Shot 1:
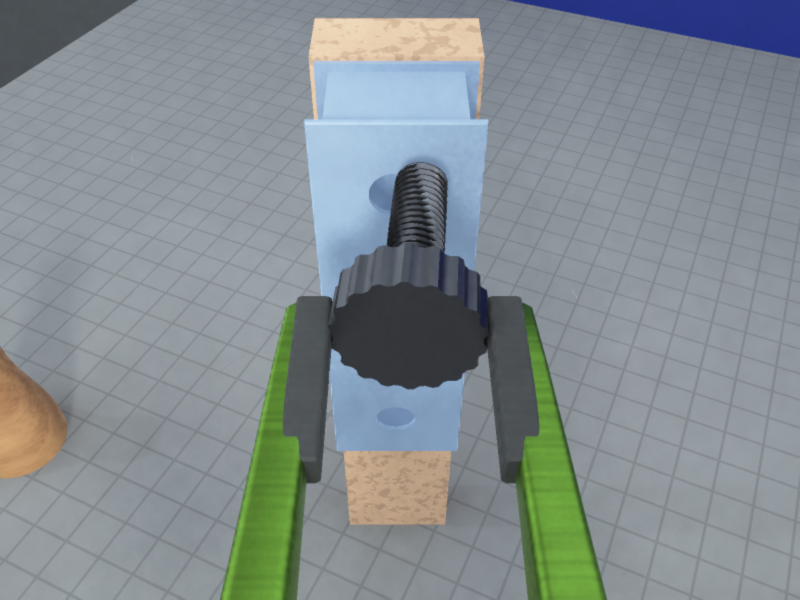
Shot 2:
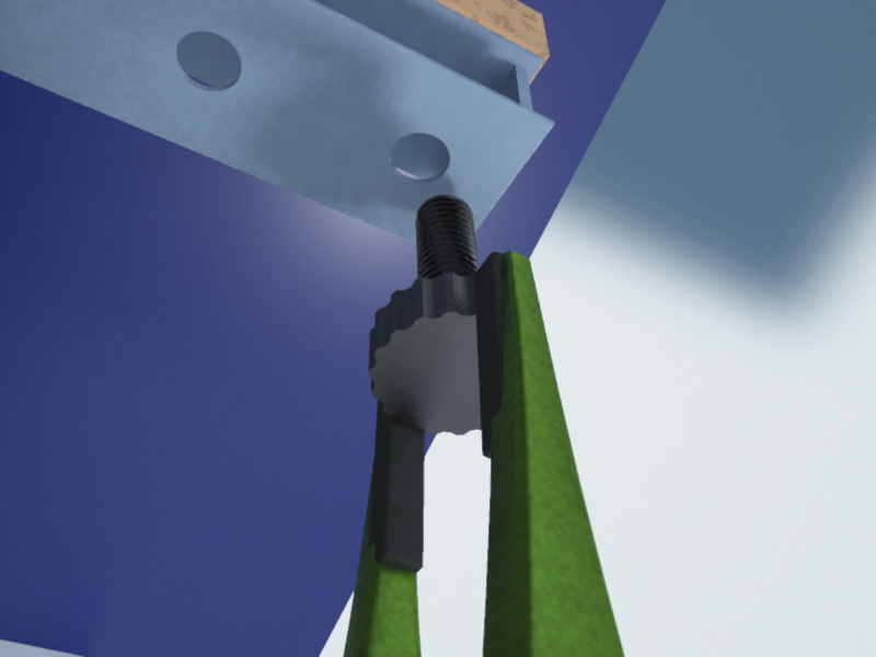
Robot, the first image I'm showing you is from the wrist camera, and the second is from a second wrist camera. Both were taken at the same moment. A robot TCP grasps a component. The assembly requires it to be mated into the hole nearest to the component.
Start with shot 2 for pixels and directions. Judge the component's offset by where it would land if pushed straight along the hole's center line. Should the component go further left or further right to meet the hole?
left
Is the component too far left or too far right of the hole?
right
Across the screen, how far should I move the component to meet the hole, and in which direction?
5.1 mm to the left
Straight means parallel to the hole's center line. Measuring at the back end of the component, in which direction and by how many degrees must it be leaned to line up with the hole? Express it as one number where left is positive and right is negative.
+2°
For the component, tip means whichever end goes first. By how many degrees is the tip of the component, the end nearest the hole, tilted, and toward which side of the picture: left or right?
2° to the left
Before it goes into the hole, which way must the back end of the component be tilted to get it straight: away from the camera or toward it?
The back end must be tilted 4° away from the camera.
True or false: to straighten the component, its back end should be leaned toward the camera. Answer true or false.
false
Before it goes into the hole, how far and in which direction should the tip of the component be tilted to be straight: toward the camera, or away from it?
4° toward the camera
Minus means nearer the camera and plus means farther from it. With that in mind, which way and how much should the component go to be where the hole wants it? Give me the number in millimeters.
-9.5 mm
